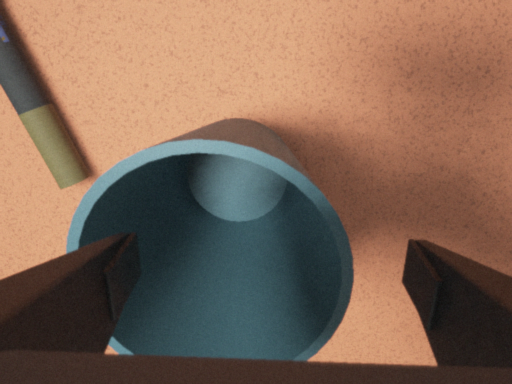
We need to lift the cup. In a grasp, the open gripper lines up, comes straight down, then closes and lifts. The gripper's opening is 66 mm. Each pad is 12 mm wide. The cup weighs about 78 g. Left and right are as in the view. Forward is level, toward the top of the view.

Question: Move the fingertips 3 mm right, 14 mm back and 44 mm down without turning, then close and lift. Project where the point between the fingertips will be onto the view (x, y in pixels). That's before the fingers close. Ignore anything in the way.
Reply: (280, 227)

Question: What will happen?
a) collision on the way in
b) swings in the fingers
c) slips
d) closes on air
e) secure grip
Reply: e
